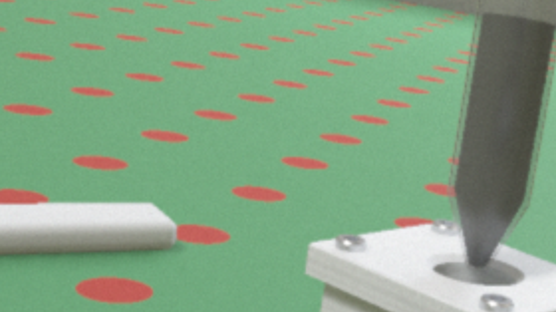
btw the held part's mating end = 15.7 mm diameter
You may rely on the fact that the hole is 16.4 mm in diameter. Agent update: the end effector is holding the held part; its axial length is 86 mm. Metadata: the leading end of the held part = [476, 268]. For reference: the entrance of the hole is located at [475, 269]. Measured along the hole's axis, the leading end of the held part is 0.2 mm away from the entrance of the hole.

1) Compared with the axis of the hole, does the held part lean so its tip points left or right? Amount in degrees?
0 degrees
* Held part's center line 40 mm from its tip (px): [512, 60]
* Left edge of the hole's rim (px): [433, 261]
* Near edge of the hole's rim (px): [473, 281]
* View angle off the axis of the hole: 73 degrees
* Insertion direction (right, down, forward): [-0.16, 0.95, 0.25]
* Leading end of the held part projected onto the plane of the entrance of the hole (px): [476, 269]
